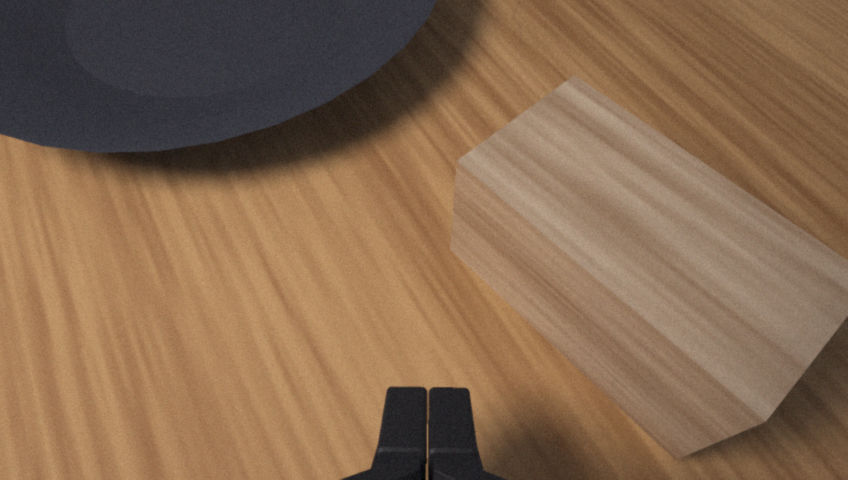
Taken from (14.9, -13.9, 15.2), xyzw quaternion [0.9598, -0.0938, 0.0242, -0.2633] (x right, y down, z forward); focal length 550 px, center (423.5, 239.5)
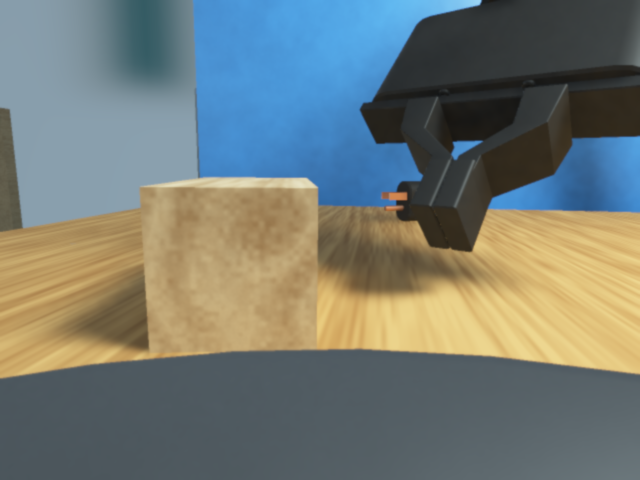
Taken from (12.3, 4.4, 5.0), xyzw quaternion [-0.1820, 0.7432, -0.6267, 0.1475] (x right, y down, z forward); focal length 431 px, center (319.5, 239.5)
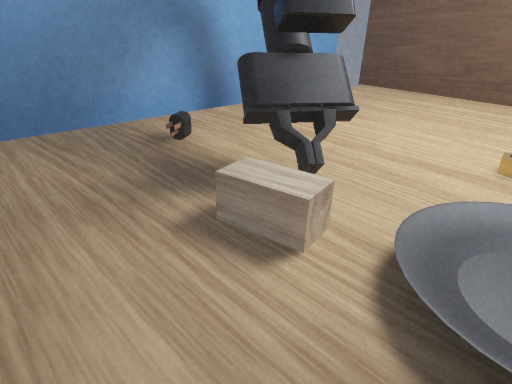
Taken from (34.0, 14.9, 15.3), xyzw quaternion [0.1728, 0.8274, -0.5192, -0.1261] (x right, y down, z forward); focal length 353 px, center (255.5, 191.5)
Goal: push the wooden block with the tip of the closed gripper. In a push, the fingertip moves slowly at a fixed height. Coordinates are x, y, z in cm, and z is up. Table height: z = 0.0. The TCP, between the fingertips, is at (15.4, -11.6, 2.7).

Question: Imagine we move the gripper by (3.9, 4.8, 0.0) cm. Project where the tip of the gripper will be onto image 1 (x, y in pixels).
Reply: (537, 228)

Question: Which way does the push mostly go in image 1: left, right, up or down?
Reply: up

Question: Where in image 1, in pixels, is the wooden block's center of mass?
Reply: (623, 261)

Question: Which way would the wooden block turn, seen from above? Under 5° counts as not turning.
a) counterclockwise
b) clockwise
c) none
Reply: b

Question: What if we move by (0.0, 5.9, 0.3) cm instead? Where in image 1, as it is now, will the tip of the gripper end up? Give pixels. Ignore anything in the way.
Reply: (383, 211)

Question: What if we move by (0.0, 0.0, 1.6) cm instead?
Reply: (427, 427)

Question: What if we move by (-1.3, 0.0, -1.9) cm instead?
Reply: (375, 468)
